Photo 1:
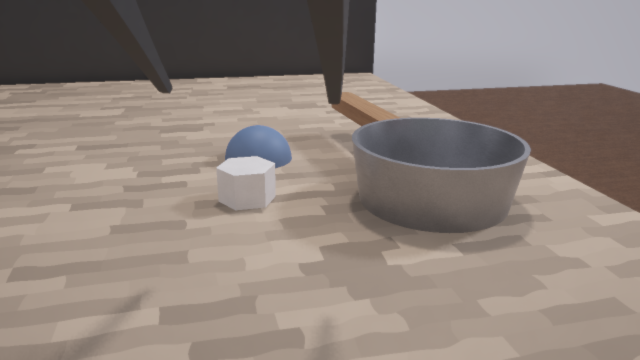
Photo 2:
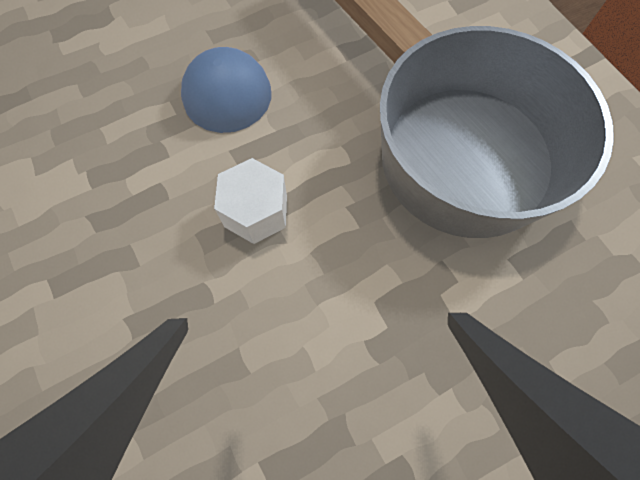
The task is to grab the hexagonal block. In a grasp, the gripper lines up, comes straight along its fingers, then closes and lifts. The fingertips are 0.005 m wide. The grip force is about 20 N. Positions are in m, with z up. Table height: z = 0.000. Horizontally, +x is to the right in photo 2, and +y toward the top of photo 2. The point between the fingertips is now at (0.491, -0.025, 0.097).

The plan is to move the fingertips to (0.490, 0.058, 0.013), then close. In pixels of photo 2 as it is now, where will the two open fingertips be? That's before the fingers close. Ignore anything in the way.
(243, 205) and (390, 202)

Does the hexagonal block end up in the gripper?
No

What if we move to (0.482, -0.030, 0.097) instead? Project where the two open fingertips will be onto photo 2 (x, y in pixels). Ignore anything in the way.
(157, 339) and (420, 333)

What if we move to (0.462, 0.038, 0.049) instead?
(171, 211) and (346, 207)
